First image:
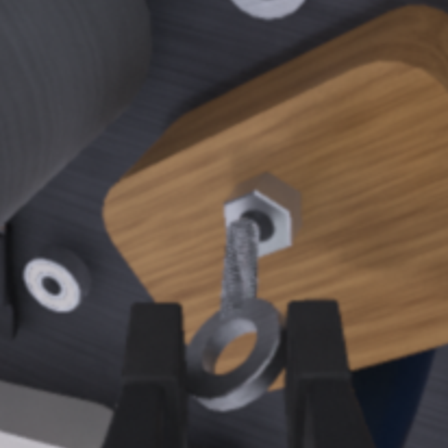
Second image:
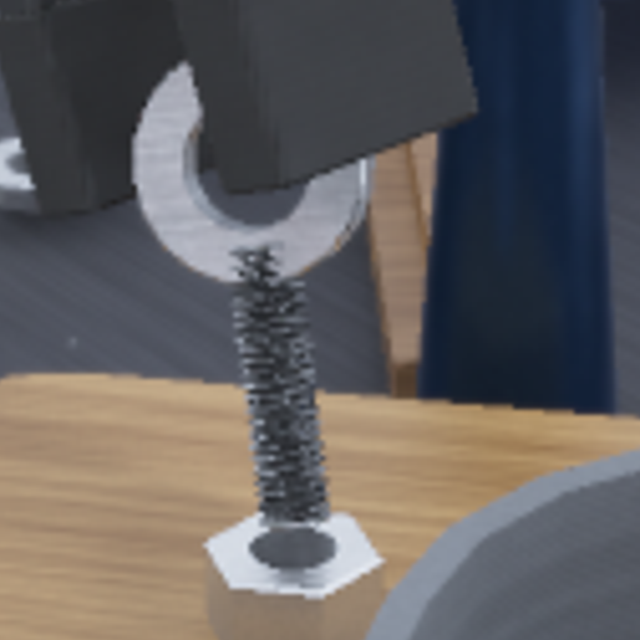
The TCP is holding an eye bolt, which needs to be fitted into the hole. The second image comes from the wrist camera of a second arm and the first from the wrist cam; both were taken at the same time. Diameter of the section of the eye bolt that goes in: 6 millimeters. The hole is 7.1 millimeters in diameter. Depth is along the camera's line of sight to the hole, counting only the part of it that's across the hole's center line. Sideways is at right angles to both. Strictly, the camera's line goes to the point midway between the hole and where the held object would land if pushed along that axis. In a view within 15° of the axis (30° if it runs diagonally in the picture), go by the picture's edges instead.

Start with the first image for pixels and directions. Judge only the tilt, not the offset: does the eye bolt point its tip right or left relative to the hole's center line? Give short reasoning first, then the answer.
Tip at (243, 229)
30 mm back along its center line: (235, 360)
If it were straight, that would be at (176, 333)
The difference has a component of 63.8 px right
At about 6.56 px/mm, that's 63.8 / 6.56 = 9.7 mm
Its tail end leans asin(9.7 / 30) = 19° that way, so its tip points left
=> left
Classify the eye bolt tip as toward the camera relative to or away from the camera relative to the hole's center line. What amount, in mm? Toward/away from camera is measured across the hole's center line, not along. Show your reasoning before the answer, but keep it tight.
The first image: tip at (243, 229), hole at (256, 226)
The second image: tip at (295, 521), hole at (293, 548)
Let g be the gap along the axis, d the offset away from the first image's camera, and s the offset to the right in the first image
s ≈ -1.7 mm
In the first image it looks 1.8 mm out along the axis: 0.62 g + 0.79 d + 0.01 s = 1.8
In the second image it looks 2.1 mm out along the axis: 0.87 g + 0.15 d + 0.48 s = 2.1
Solving: g = 3.4 mm, d = -0.4 mm
=> toward, 0.4 mm
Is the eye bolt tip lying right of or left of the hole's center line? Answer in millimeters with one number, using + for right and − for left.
-1.7
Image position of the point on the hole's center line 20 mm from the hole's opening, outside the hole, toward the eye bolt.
(216, 289)
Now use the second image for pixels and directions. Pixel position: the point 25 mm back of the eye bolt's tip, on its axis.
(257, 207)
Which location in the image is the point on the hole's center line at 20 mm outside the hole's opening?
(289, 321)
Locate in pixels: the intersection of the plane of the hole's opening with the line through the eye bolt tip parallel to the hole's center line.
(296, 558)
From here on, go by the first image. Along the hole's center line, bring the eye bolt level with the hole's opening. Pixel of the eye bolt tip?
(249, 220)
